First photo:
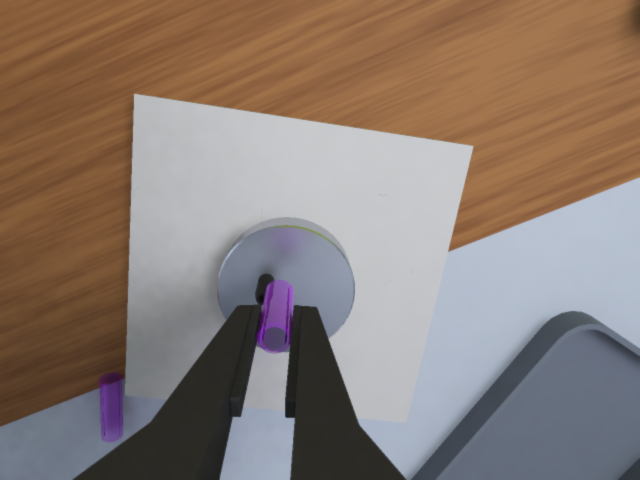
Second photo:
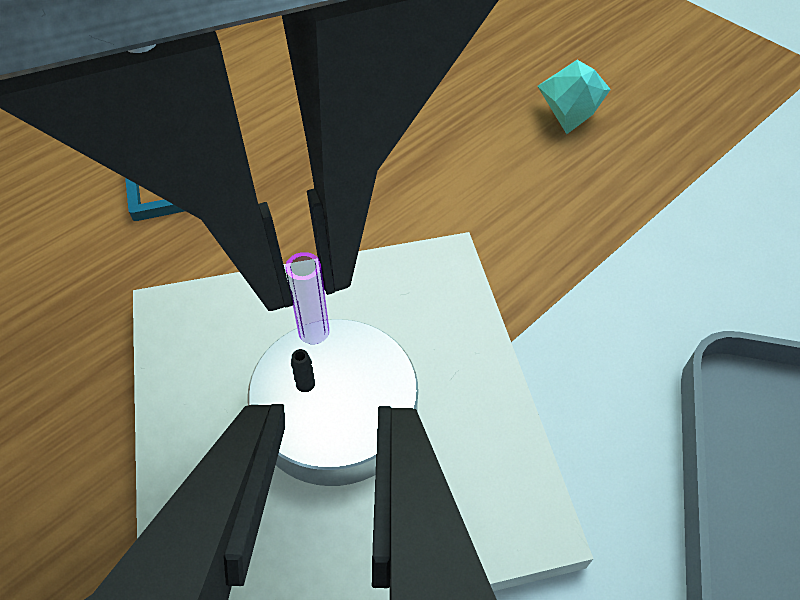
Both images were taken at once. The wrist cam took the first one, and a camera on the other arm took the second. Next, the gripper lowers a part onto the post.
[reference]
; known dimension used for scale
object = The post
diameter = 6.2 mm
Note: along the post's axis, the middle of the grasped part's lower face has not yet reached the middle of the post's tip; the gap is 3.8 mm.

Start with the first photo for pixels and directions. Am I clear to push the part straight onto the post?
Not yet. Shift the part 5 mm left and 5 mm away from the camera. Then push it straight on.
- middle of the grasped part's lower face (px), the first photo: (279, 292)
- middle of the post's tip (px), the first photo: (262, 299)
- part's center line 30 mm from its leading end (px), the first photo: (274, 337)
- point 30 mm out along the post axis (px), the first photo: (254, 344)
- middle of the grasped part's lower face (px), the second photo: (314, 331)
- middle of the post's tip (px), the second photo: (299, 356)
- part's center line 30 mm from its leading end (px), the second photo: (303, 266)
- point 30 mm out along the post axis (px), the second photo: (287, 294)
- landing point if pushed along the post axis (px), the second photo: (315, 338)
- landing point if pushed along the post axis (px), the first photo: (280, 287)
